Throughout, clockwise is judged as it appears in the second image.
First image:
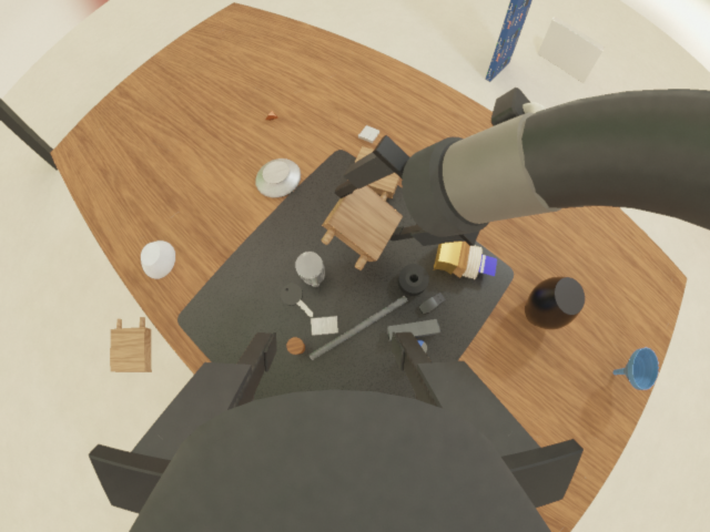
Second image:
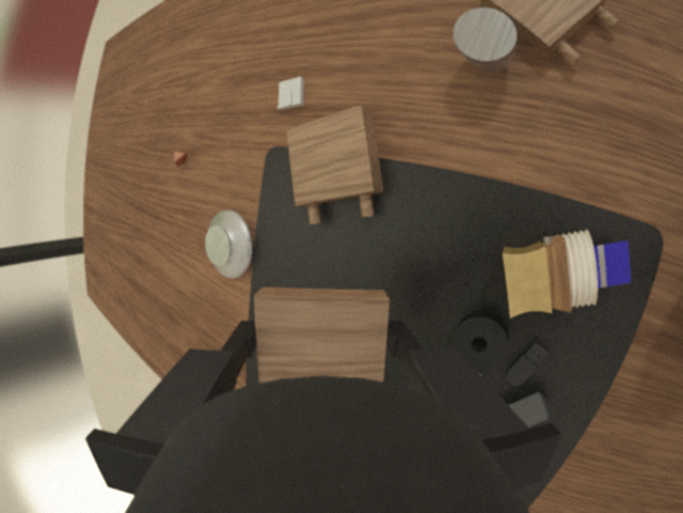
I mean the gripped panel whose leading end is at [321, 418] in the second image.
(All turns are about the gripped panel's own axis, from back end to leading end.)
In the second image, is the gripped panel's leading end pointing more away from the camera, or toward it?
away
